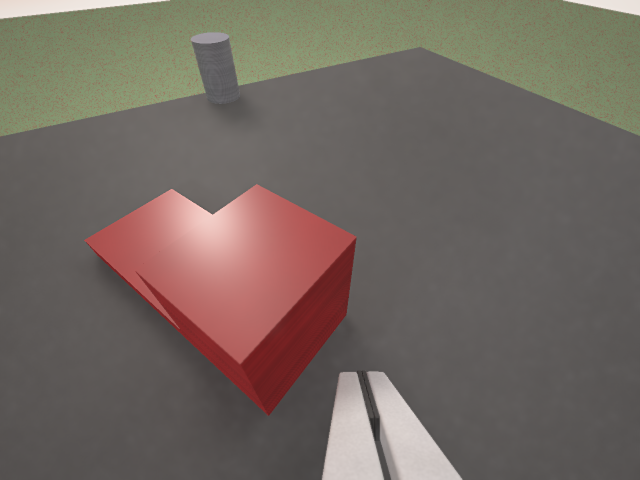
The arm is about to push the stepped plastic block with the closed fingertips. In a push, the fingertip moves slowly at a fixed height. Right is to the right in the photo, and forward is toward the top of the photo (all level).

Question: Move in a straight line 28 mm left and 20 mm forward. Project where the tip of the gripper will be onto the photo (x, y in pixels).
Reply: (292, 330)

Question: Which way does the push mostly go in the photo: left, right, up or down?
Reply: left

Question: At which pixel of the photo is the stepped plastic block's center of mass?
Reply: (233, 281)

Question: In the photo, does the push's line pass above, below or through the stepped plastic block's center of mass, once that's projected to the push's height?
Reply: Through it

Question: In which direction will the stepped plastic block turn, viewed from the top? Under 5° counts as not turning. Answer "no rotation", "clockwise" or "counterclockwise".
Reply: no rotation

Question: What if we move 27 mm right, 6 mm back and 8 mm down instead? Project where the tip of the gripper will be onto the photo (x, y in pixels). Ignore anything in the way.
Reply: (430, 404)
